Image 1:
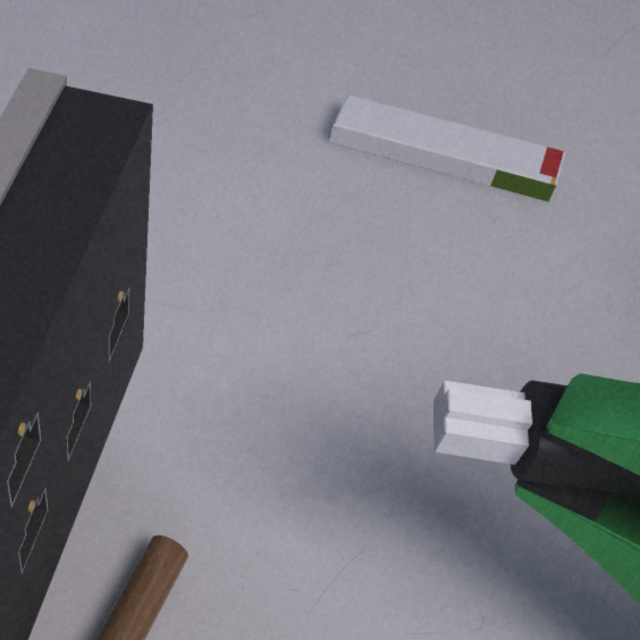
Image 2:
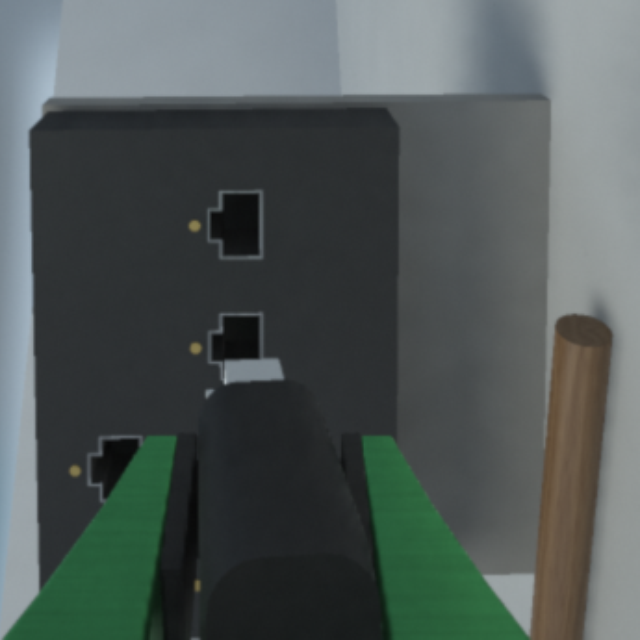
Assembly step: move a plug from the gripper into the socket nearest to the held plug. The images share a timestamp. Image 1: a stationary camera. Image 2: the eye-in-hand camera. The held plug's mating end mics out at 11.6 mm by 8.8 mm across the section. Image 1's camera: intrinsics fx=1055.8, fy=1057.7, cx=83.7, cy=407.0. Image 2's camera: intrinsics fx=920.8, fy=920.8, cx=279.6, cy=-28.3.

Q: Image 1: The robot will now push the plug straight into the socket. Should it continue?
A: No. Tilt the plug's back end 5° down in the image and 8° towards the camera, pivoting on its tip. Shift the plug 2 mm up in the image and 1 mm towards the camera. Then push it straight in.
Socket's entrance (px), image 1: x=118, y=324
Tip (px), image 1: x=438, y=415
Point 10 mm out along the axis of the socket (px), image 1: x=168, y=337
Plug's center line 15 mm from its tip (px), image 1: x=521, y=429
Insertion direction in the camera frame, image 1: [-0.95, -0.26, 0.20]
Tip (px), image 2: x=251, y=408
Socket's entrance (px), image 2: x=240, y=224
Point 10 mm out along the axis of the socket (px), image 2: x=240, y=244
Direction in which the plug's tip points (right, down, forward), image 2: [-0.09, 0.09, 0.99]
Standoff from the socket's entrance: 62 mm
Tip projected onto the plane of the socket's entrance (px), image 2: x=249, y=228
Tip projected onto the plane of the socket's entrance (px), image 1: x=117, y=333
